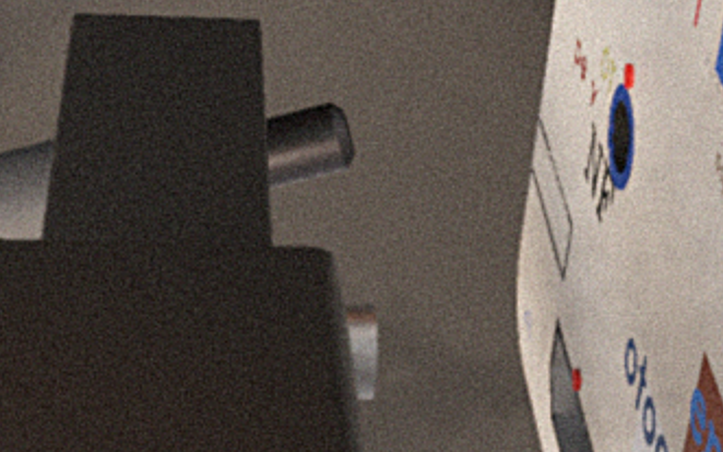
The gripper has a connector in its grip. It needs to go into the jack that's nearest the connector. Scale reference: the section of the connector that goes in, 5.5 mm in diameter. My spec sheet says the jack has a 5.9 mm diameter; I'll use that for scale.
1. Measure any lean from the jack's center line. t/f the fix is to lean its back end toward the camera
true
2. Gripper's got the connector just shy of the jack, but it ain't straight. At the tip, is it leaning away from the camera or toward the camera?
Toward
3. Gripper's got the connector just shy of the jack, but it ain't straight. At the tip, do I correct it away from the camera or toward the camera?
Away
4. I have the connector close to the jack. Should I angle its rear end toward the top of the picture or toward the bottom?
Top
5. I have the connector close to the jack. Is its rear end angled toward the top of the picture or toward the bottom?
Bottom
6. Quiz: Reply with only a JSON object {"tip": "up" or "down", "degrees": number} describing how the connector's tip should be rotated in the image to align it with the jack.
{"tip": "down", "degrees": 15}
